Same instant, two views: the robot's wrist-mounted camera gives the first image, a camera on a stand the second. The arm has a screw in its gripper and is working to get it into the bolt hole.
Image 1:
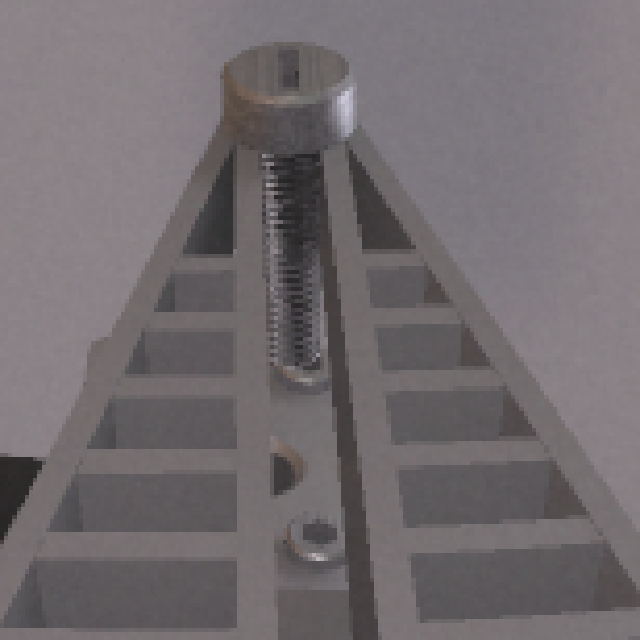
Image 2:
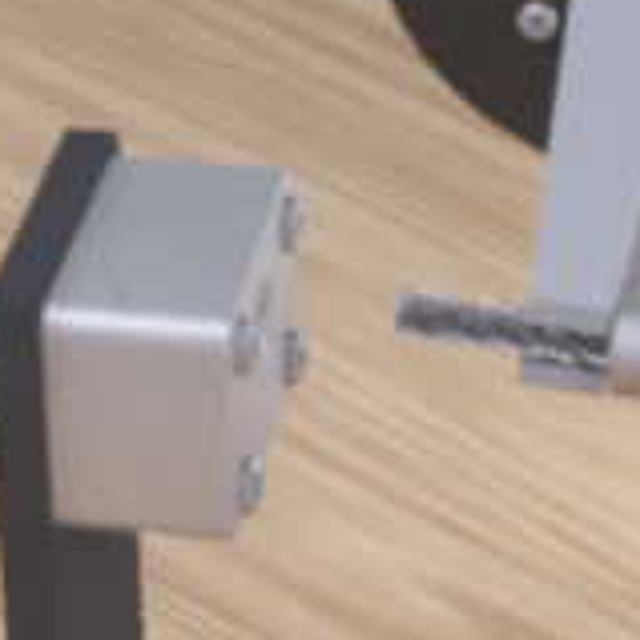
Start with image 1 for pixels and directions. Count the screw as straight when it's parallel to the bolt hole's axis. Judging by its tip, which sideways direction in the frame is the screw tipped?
Right

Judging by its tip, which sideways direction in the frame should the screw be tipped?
Left

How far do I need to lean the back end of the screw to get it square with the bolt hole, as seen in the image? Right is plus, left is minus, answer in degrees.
5°

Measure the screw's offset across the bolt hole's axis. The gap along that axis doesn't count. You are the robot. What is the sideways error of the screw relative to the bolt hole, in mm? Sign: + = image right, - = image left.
+1.7 mm

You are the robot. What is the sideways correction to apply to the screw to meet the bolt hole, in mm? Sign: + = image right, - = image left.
-1.7 mm

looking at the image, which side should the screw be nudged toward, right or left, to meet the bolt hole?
left
